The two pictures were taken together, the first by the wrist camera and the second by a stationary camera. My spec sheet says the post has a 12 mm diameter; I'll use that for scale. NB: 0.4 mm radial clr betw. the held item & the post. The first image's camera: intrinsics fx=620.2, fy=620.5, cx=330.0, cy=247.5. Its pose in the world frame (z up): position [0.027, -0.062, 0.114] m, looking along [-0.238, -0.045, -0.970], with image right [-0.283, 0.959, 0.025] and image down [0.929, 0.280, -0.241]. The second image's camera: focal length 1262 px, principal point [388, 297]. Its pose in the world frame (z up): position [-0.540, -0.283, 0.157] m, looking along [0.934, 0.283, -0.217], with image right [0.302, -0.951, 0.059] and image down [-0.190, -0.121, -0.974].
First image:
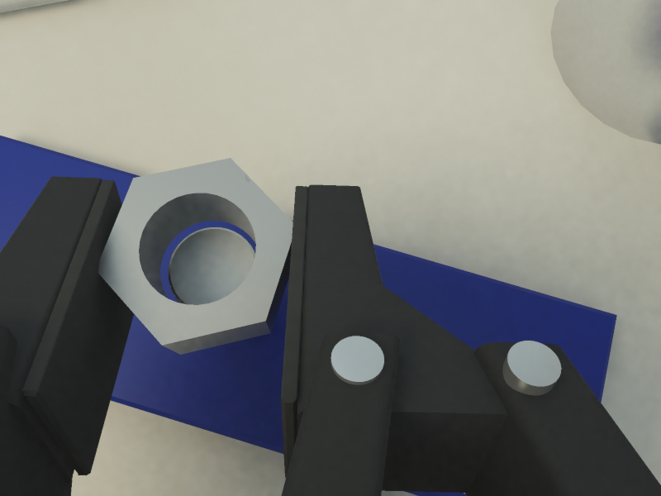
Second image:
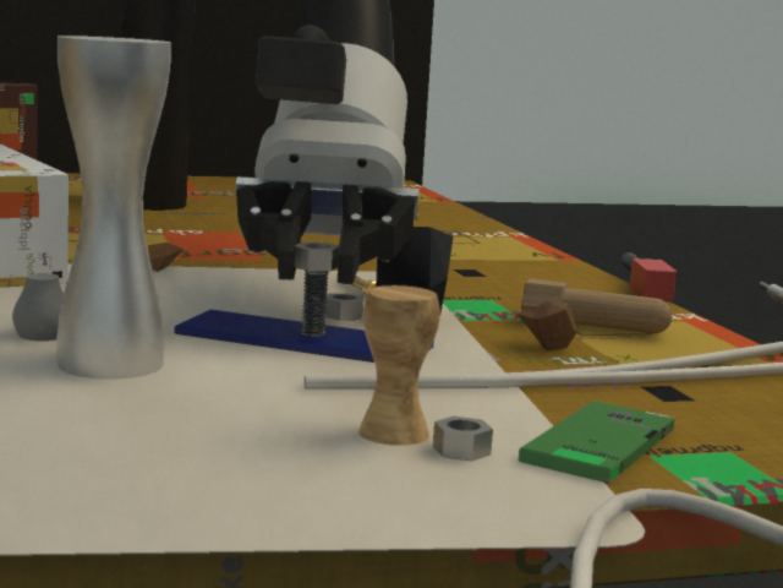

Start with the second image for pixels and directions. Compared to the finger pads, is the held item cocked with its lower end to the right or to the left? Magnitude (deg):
right, 1 degree
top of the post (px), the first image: [212, 269]
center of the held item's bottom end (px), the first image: [211, 269]
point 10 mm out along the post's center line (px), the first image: [198, 251]
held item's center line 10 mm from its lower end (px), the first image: [198, 248]
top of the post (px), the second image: [316, 270]
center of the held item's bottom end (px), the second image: [316, 266]
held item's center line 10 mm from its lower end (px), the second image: [317, 246]
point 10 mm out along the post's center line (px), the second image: [317, 249]
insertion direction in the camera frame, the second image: [-0.06, 0.97, 0.22]
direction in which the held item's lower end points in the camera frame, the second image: [-0.05, 0.97, 0.24]
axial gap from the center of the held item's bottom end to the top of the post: 1.6 mm
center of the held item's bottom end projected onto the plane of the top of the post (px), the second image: [316, 270]
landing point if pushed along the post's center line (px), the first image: [213, 271]
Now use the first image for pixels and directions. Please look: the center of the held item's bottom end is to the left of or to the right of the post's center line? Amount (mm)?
right, 0.1 mm
